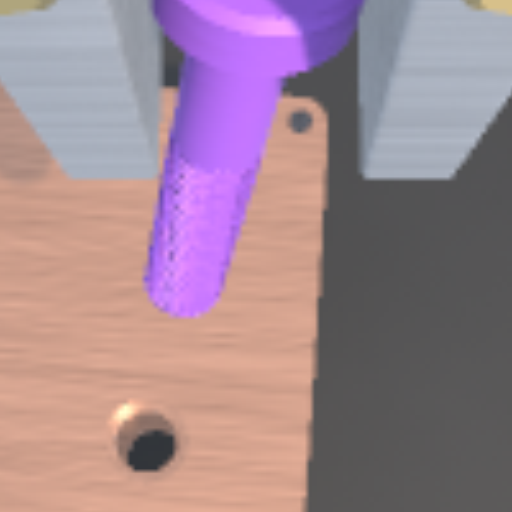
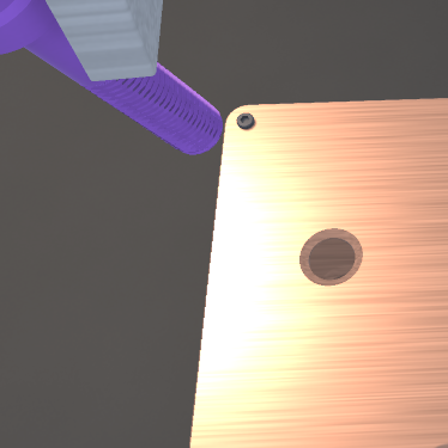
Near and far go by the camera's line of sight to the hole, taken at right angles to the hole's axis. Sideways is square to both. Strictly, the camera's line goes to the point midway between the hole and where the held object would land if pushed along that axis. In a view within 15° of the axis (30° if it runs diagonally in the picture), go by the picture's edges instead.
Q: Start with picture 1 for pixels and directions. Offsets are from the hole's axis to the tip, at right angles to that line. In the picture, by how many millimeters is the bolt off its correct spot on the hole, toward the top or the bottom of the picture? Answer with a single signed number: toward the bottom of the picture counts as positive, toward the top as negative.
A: -8 mm
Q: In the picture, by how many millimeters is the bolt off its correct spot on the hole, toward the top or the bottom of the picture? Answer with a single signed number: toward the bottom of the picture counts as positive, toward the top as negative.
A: -8 mm
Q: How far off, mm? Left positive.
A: -11 mm
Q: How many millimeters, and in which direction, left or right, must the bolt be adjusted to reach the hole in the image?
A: 11 mm, left
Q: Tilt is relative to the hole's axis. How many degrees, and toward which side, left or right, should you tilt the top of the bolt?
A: 8.6 degrees, left
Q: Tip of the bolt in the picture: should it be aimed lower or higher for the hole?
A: higher
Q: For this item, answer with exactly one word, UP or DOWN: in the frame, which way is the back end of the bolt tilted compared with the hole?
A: UP
